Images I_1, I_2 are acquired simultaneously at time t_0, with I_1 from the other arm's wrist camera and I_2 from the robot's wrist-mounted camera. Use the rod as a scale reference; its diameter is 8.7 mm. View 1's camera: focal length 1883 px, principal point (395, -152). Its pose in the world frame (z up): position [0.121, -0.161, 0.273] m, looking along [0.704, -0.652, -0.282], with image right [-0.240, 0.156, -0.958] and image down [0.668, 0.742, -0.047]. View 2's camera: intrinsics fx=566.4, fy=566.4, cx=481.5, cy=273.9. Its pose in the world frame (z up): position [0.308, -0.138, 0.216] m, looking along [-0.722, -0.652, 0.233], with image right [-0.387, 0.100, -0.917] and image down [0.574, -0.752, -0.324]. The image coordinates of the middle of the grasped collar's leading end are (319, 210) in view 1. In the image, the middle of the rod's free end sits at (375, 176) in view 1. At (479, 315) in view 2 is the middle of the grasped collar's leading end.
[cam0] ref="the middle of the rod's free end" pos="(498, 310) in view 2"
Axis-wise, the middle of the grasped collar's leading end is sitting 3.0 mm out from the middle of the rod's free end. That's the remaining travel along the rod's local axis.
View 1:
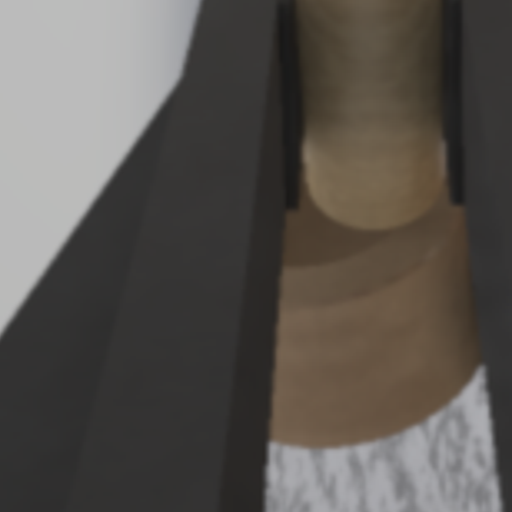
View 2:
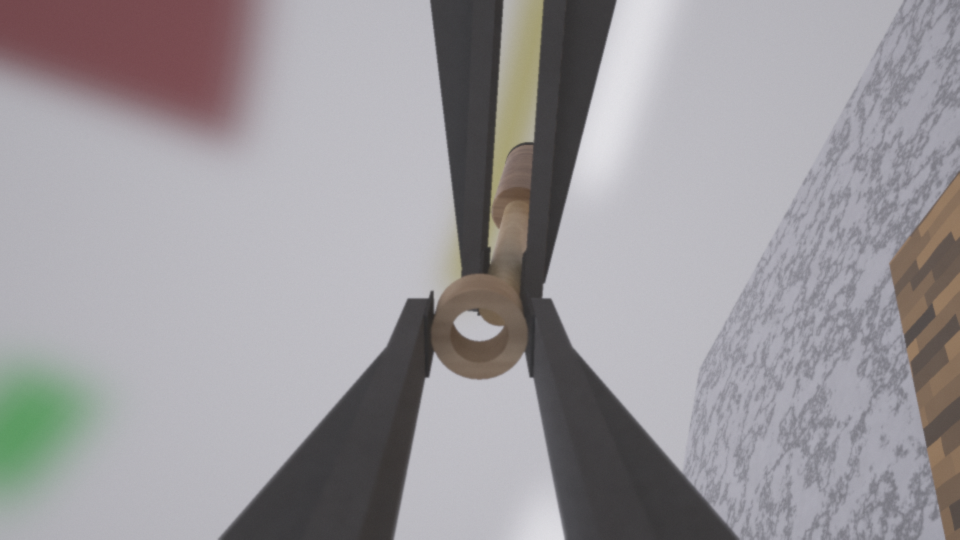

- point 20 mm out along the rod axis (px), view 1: (382, 364)
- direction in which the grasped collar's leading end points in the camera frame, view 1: [-0.16, -0.89, -0.42]
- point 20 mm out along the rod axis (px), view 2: (486, 368)
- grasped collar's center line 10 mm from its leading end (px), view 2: (479, 333)
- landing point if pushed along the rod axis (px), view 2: (481, 308)
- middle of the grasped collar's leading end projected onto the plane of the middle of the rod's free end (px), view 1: (317, 180)

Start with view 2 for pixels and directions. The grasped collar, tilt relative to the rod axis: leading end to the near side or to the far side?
far side

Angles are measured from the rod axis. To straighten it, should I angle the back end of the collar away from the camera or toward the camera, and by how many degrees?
Away from the camera, 16 degrees

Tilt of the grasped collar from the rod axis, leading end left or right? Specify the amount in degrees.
5 deg left

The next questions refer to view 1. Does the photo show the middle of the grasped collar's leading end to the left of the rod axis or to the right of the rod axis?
left

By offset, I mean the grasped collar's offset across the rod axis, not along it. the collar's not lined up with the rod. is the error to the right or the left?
to the left
